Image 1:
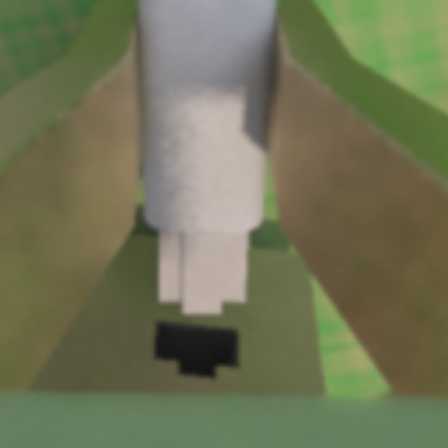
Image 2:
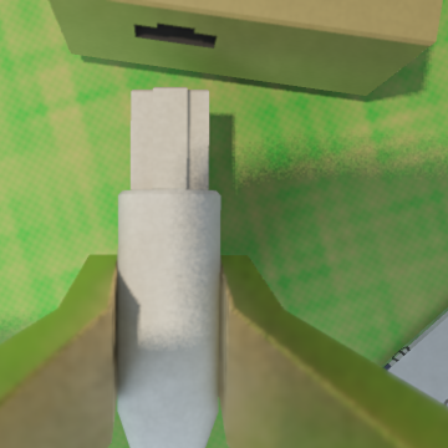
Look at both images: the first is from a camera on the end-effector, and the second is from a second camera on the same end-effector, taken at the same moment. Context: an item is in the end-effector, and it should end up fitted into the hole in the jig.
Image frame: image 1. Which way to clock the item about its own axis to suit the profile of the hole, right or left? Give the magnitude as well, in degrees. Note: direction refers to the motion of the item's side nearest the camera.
0.0°
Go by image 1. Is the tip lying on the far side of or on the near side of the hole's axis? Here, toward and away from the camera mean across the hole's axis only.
Far side
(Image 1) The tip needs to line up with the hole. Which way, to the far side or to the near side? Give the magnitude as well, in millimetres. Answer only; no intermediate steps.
Near side, 4.0 mm
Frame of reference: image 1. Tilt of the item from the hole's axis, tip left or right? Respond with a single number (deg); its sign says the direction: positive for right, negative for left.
+8.0
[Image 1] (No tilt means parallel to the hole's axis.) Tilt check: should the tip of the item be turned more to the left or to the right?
left
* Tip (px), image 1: (202, 284)
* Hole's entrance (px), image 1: (197, 343)
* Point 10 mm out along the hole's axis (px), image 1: (208, 294)
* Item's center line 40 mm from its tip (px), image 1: (205, 47)
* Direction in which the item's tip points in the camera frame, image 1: [0.01, 0.83, 0.55]
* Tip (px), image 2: (169, 93)
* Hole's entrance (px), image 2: (175, 36)
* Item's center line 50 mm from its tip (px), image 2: (167, 418)
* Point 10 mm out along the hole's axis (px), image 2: (165, 104)
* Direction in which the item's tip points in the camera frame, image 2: [0.00, -1.00, -0.05]
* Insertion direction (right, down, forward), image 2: [0.15, -0.99, -0.05]
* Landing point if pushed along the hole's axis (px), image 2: (177, 44)
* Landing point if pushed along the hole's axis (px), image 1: (194, 321)
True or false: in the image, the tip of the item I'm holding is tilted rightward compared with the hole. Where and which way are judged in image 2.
False
